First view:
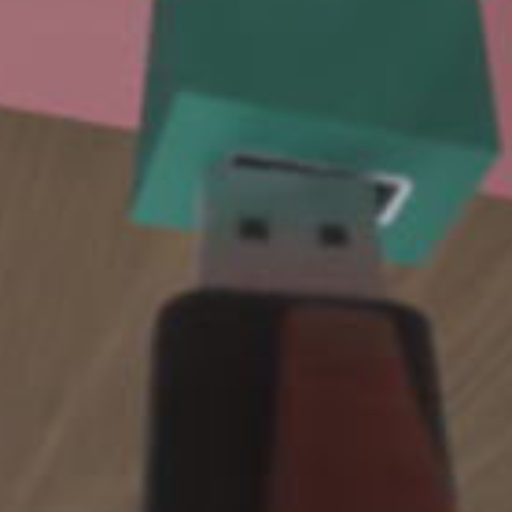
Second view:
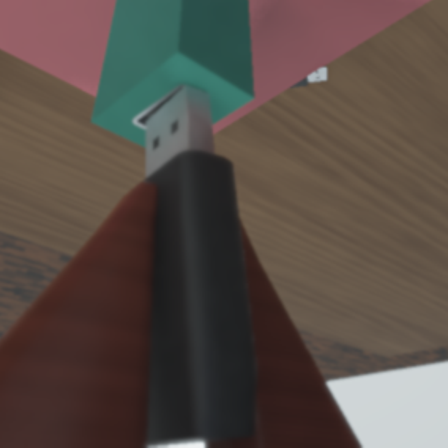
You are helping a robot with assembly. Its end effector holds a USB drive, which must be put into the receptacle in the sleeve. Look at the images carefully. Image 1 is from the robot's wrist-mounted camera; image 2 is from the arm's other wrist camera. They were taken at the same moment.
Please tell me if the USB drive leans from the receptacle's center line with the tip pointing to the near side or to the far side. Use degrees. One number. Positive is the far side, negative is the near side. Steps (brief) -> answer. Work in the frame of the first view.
Tip at (285, 189)
10 mm back along its center line: (290, 306)
If it were straight, that would be at (284, 316)
The difference has a component of 8.8 px to the near side
At about 7.74 px/mm, that's 8.8 / 7.74 = 1.1 mm
Its back end leans asin(1.1 / 10) = 6° that way, so its tip points to the far side
=> 6
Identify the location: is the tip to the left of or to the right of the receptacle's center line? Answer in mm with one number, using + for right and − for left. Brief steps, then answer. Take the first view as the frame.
Tip at (285, 189), receptacle at (311, 188)
Gap along the axis ≈ 0.5 mm
Pushed straight in, it lands at (285, 184)
Its miss has a component of 26.2 px left
Scale that way ≈ 14.13 px/mm
Offset = 26.2 / 14.13 = 1.9 mm
=> -1.9
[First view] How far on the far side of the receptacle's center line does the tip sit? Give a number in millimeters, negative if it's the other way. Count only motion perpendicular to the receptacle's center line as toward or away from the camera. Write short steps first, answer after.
The first view: tip at (285, 189), receptacle at (311, 188)
The second view: tip at (176, 107), receptacle at (169, 110)
Let g be the gap along the axis, d the offset away from the first view's camera, and s the offset to the right in the first view
s ≈ -1.9 mm
In the first view it looks 0.1 mm out along the axis: 0.82 g + 0.57 d + 0.01 s = 0.1
In the second view it looks 1.0 mm across the axis (right is positive): -0.95 d - 0.31 s = 1.0
Solving: g = 0.4 mm, d = -0.4 mm
=> -0.4
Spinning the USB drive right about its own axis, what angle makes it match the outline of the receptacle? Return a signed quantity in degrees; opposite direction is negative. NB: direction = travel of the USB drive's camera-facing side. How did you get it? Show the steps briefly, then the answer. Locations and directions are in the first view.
Across its tip, its midline runs from (199, 182) to (367, 197)
Matched to the receptacle, that would run from (201, 175) to (364, 203)
So it's rolled about 7° left
=> 7
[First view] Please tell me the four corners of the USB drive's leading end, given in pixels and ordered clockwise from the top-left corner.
(204, 160), (374, 176), (360, 217), (195, 203)
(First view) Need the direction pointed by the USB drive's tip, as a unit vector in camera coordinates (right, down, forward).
[-0.08, -0.67, 0.74]
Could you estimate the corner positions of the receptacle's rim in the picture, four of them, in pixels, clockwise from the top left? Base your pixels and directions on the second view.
(134, 121), (182, 85), (206, 99), (158, 132)
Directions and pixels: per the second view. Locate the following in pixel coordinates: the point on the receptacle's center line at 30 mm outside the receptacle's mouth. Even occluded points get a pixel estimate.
(153, 307)
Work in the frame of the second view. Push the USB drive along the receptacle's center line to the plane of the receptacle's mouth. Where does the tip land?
(176, 105)
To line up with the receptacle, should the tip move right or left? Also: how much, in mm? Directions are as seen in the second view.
Left, 1.0 mm
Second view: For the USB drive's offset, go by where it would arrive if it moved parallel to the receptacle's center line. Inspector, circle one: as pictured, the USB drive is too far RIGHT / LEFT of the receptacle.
Right
